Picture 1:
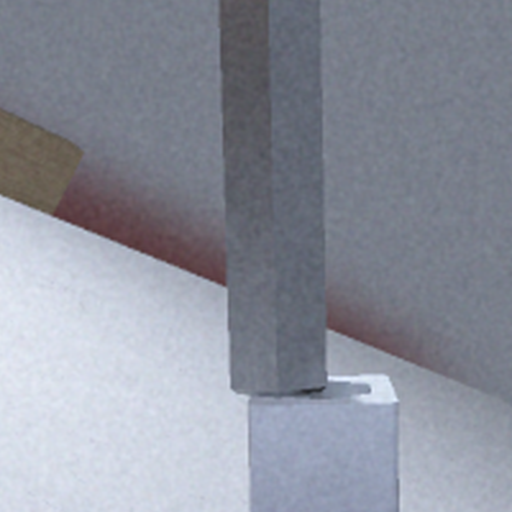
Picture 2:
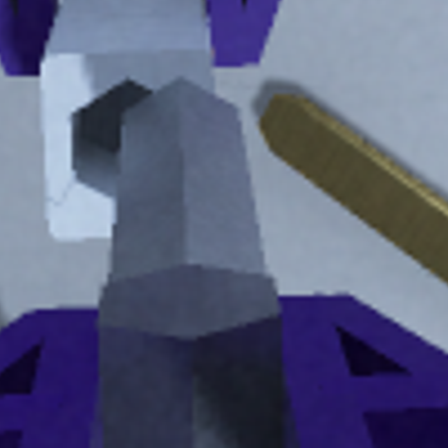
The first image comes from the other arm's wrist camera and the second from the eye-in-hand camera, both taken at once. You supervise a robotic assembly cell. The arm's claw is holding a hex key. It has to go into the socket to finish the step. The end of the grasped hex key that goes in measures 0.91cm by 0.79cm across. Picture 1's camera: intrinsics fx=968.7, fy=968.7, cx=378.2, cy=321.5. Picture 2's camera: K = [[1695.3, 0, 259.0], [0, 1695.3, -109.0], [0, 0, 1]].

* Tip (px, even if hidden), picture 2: (182, 139)
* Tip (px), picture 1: (280, 389)
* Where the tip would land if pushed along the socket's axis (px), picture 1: (280, 390)
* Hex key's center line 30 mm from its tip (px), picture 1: (271, 21)
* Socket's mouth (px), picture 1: (322, 389)
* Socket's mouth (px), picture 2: (130, 144)

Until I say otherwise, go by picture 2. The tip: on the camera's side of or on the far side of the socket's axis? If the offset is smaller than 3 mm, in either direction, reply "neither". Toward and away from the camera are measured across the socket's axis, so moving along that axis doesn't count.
neither
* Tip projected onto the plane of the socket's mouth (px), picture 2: (182, 138)
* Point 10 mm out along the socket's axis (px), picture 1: (320, 270)
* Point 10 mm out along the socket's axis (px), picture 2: (127, 188)
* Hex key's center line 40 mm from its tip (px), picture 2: (191, 380)
